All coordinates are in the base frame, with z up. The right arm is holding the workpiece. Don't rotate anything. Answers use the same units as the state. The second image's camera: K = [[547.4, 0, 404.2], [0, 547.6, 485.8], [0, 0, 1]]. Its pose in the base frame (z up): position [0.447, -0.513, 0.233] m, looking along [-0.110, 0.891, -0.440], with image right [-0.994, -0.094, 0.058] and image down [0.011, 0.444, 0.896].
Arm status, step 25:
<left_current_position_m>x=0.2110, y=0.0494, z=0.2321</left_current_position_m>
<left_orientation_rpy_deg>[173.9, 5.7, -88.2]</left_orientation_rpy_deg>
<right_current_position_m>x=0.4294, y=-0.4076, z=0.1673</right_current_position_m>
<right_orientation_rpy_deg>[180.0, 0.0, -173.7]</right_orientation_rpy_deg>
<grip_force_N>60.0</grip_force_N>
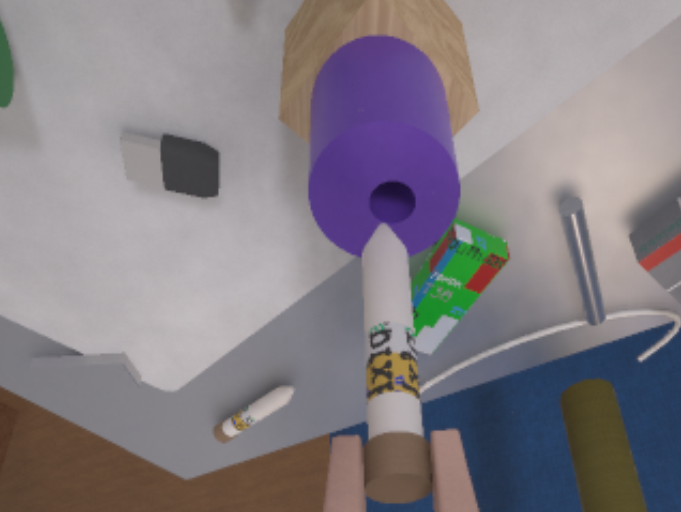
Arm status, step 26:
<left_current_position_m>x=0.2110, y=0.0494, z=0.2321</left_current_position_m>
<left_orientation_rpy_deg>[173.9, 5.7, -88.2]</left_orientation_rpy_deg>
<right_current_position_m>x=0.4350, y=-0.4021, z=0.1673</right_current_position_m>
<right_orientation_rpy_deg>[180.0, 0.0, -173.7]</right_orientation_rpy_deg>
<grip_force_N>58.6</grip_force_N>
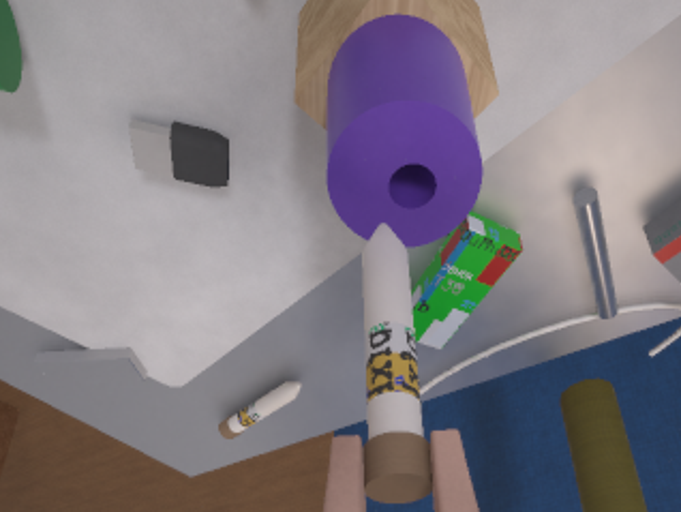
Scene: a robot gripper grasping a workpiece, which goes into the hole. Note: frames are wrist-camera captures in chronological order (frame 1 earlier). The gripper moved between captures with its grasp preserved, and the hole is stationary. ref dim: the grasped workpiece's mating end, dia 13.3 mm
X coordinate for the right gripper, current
0.4350 m
